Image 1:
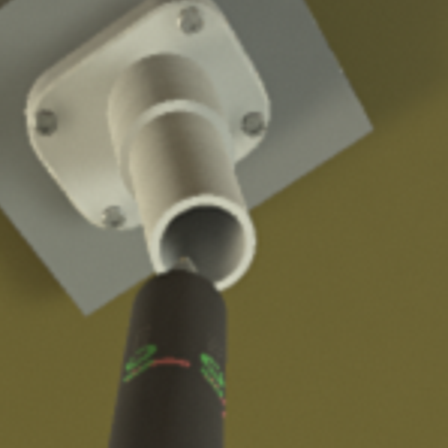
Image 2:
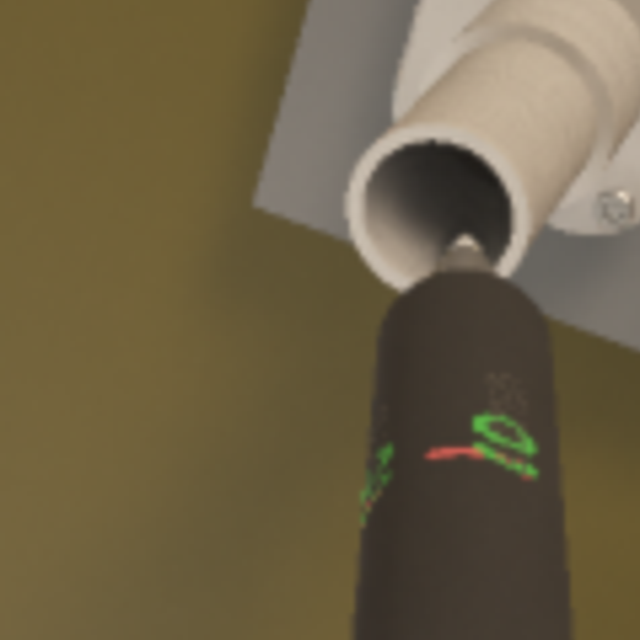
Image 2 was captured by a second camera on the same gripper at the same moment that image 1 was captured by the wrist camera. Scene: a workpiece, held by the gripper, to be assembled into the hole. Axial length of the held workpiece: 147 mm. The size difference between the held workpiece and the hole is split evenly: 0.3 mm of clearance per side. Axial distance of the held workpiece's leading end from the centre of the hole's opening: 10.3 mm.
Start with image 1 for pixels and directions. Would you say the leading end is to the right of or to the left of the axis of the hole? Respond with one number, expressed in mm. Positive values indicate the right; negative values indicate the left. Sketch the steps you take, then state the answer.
Leading end at (184, 261), hole at (202, 246)
Gap along the axis ≈ 10.3 mm
Pushed straight in, it lands at (177, 232)
Its miss has a component of 21.1 px to the left
Scale that way ≈ 5.57 px/mm
Offset = 21.1 / 5.57 = 3.8 mm
So: -3.8
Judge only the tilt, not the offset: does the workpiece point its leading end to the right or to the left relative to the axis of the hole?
Right
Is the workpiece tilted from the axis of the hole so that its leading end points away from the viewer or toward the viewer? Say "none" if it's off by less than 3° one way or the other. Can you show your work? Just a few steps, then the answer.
Leading end at (184, 261)
50 mm back along its center line: (173, 374)
If it were straight, that would be at (229, 427)
The difference has a component of 60.7 px toward the viewer
At about 5.63 px/mm, that's 60.7 / 5.63 = 10.8 mm
Its rear end leans asin(10.8 / 50) = 12° that way, so its leading end points away from the viewer
So: Away
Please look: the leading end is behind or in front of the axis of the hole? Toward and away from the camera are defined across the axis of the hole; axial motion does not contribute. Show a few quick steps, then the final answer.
Image 1: leading end at (184, 261), hole at (202, 246)
Image 2: leading end at (464, 243), hole at (437, 214)
Let g be the gap along the axis, d the offset away from image 1's camera, and s the offset to the right in image 1
s ≈ -3.8 mm
In image 1 it looks 1.5 mm out along the axis: 0.49 g + 0.87 d + 0.01 s = 1.5
In image 2 it looks 3.9 mm across the axis (right is positive): -1.0 d + 0.06 s = 3.9
Solving: g = 10.5 mm, d = -4.1 mm
So: In front
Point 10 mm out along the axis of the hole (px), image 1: (210, 274)
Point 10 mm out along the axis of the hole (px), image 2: (411, 245)
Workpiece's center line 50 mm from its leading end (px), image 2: (463, 463)
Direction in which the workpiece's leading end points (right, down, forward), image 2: [0.02, -0.34, 0.94]
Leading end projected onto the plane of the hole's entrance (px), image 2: (489, 210)
